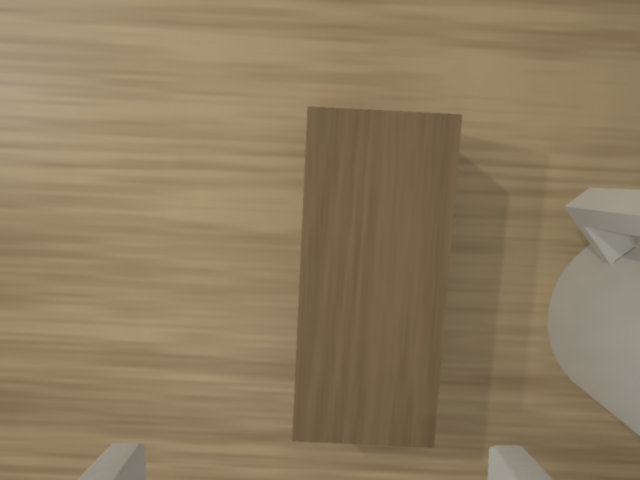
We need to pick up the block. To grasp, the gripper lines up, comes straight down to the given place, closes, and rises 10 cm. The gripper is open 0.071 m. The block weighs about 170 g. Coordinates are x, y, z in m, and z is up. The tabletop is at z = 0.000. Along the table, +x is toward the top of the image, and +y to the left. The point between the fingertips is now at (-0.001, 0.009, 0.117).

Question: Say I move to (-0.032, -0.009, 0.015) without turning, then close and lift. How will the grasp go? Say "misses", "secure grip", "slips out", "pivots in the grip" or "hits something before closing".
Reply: secure grip
